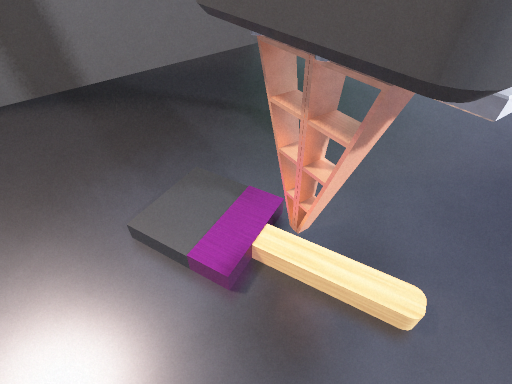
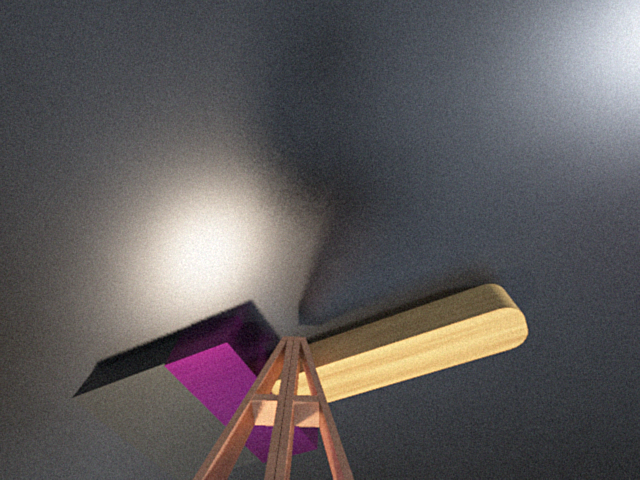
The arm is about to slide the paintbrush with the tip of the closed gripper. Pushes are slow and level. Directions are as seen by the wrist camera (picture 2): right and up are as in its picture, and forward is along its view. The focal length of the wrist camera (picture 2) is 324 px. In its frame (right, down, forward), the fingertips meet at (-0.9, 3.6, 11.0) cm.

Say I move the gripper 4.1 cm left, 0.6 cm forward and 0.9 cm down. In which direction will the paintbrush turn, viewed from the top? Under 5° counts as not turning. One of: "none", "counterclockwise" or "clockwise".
counterclockwise

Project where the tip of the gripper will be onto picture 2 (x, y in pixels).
(180, 364)

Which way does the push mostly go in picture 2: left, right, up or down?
left

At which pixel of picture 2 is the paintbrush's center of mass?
(256, 393)
